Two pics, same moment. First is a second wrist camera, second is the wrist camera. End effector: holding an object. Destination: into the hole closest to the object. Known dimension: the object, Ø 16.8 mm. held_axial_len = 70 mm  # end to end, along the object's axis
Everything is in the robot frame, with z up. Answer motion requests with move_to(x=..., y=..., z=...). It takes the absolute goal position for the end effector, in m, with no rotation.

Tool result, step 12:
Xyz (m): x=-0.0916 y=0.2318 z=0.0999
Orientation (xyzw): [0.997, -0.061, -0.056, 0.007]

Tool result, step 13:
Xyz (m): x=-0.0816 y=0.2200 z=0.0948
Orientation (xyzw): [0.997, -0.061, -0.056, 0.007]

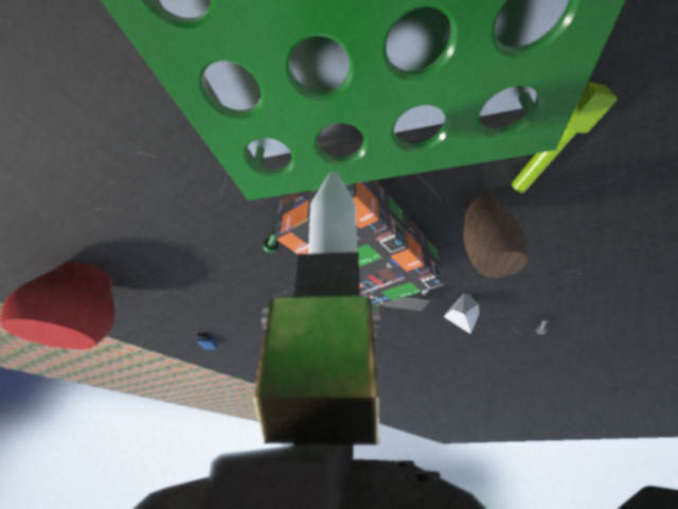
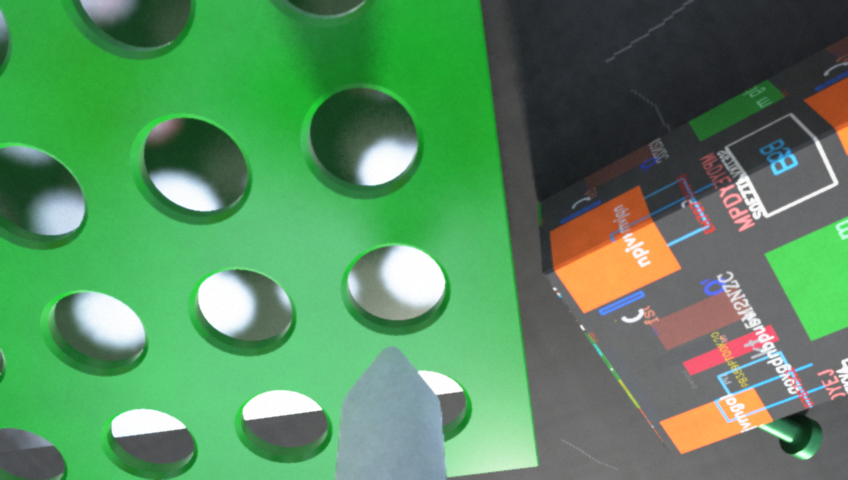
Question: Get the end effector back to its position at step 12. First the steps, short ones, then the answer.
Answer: Now at x=-0.0816 y=0.2200 z=0.0948
Move by x=-0.0100 y=0.0118 z=0.0051
x: -0.0816 - 0.0100 = -0.0916
y: 0.2200 + 0.0118 = 0.2318
z: 0.0948 + 0.0051 = 0.0999
So: move_to(x=-0.0916, y=0.2318, z=0.0999)
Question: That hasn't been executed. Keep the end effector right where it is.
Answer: move_to(x=-0.0816, y=0.2200, z=0.0948)
